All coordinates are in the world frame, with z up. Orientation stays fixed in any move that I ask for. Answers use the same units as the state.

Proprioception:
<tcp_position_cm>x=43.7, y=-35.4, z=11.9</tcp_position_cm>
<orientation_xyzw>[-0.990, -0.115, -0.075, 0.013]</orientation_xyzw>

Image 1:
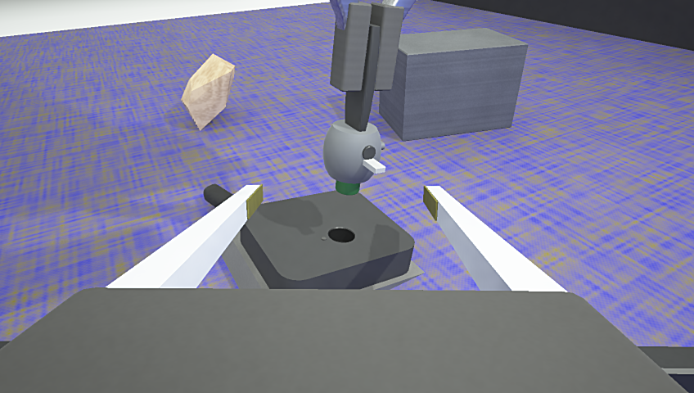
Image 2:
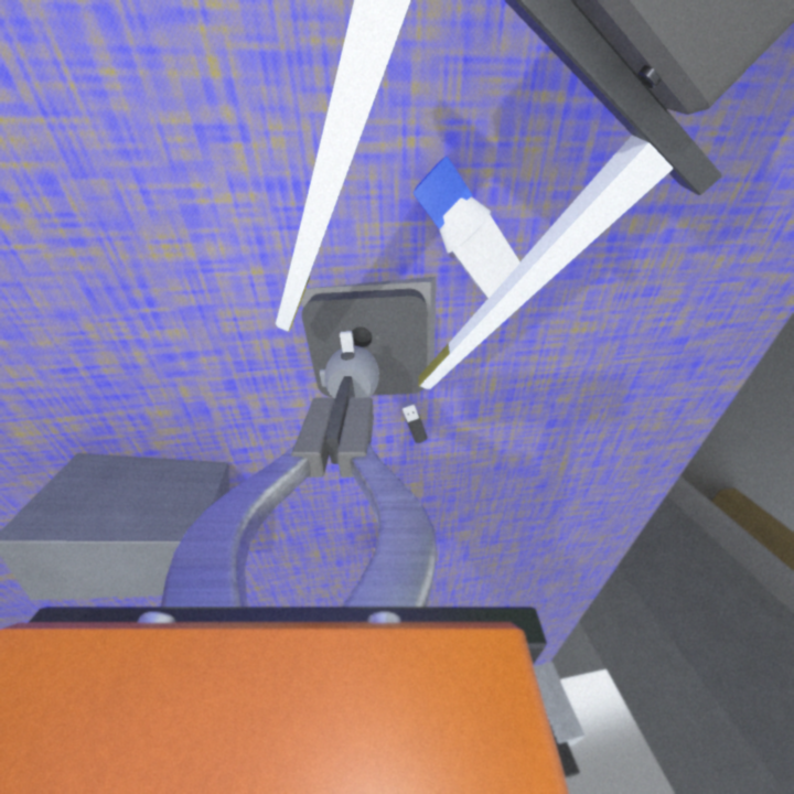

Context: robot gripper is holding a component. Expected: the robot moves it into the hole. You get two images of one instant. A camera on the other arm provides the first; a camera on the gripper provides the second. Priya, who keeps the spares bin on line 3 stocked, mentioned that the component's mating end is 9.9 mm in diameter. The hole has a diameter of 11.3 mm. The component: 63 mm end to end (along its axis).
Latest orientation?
[-0.990, -0.115, -0.075, 0.013]
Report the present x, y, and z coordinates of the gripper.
x=43.7, y=-35.4, z=11.9
